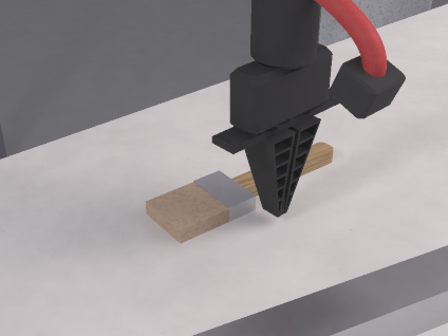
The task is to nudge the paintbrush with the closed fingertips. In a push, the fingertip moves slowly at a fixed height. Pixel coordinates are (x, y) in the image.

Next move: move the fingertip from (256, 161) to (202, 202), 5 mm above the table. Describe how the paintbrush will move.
It slides, and turns counterclockwise by about 10° (seen from above).
